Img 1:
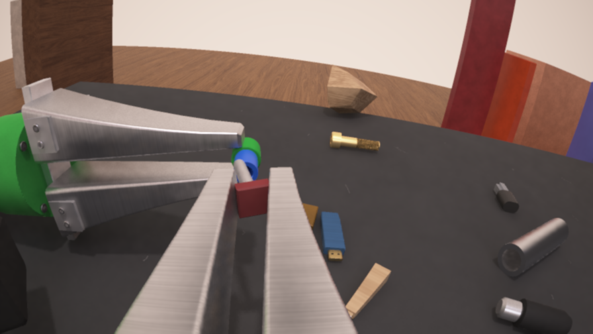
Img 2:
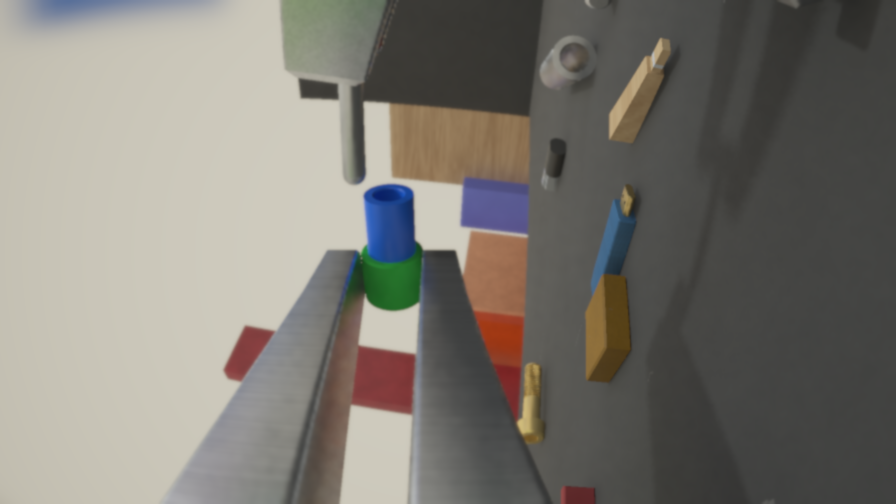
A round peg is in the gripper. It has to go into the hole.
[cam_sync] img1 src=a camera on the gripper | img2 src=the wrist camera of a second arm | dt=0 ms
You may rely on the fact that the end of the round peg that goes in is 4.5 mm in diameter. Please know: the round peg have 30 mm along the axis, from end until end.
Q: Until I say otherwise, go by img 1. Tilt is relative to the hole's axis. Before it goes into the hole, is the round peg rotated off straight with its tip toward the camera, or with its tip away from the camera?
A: It's rotated with its tip away from the camera.

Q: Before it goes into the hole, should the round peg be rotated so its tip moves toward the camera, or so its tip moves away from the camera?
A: It should be rotated so its tip moves toward the camera.

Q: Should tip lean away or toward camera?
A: toward

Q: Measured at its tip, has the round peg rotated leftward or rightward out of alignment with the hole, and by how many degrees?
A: Leftward, 11.6°

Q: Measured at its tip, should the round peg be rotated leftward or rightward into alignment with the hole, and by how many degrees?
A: Rightward, 11.6°

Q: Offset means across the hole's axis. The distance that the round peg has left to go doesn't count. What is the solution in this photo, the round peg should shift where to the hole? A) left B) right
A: B

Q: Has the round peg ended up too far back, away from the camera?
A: No

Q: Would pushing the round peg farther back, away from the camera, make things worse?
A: No
